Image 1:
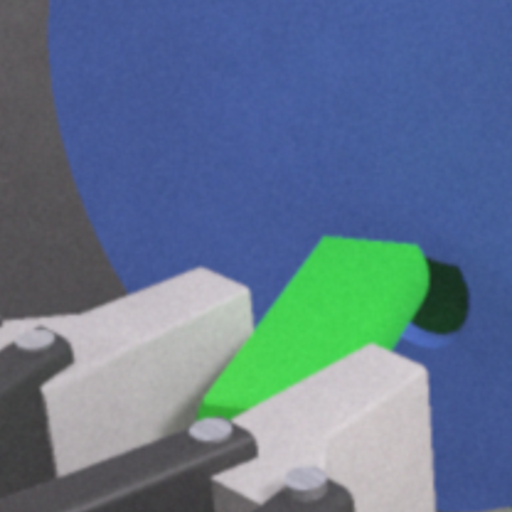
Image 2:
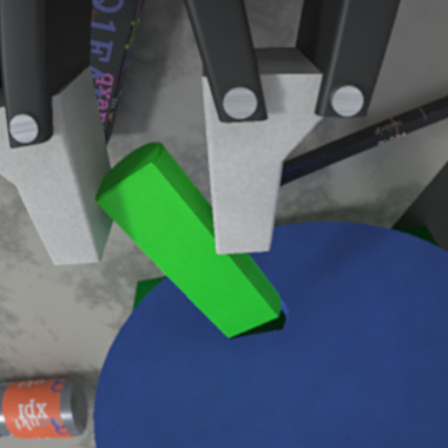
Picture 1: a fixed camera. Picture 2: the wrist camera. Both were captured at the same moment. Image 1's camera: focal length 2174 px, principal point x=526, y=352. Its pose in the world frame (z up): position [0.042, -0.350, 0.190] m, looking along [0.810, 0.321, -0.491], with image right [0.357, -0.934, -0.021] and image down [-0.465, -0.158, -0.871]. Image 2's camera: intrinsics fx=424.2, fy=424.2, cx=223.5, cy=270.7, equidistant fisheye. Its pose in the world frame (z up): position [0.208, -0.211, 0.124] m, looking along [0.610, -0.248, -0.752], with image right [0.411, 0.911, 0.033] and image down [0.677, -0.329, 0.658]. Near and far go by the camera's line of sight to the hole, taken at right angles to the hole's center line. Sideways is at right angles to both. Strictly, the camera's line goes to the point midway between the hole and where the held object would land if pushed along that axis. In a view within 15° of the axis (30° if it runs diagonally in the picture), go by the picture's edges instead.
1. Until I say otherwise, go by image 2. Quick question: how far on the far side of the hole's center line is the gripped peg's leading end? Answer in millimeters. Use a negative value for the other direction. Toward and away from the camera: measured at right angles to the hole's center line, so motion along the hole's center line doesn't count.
-7.2

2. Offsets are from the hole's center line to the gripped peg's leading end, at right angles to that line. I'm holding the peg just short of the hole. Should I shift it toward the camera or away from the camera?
I should shift it away from the camera.

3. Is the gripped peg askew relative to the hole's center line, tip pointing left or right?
right

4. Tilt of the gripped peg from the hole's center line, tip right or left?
right

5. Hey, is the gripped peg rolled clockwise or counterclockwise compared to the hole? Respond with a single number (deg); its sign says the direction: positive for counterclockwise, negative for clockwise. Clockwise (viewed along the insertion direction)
0
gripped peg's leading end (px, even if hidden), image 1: x=372, y=269
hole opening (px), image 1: x=417, y=288
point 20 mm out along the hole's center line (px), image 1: x=331, y=348
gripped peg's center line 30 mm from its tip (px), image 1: x=302, y=373
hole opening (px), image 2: x=255, y=317
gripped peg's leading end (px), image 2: x=252, y=314
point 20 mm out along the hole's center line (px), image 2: x=240, y=262
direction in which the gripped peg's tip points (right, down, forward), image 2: [0.53, 0.62, 0.59]
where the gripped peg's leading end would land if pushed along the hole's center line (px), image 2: x=258, y=338
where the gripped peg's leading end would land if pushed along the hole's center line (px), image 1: x=413, y=242

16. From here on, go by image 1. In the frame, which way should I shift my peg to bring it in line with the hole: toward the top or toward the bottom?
bottom

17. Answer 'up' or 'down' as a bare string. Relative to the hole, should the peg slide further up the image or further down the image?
down
